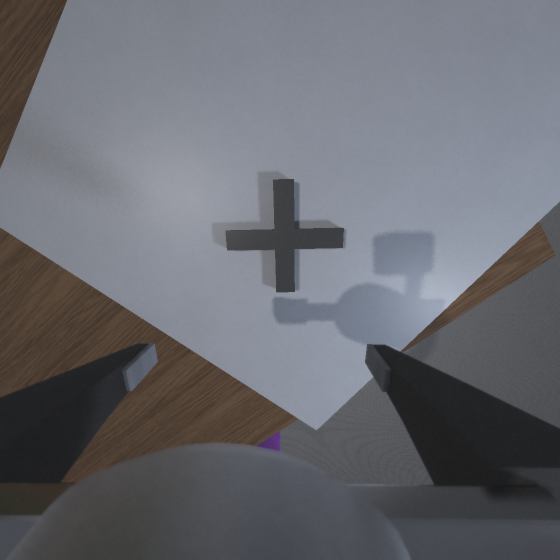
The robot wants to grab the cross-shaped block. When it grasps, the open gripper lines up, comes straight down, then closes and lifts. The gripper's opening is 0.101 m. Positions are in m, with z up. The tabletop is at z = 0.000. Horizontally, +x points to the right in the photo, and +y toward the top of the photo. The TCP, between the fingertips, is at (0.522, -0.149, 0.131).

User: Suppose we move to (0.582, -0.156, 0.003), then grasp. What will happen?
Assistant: A finger hits the cross-shaped block on the way in.

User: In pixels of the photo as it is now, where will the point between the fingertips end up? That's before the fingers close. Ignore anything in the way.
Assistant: (329, 288)

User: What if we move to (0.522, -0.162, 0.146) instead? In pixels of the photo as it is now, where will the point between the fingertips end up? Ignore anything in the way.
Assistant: (258, 399)

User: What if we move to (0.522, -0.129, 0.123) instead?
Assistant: (261, 306)

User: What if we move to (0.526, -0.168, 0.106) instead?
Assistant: (272, 356)

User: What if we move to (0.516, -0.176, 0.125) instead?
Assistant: (253, 389)

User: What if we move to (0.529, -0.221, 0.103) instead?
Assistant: (277, 420)

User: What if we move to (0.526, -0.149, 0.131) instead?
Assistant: (269, 352)

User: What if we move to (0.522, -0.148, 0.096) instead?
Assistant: (265, 318)

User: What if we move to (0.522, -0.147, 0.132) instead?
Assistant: (260, 349)
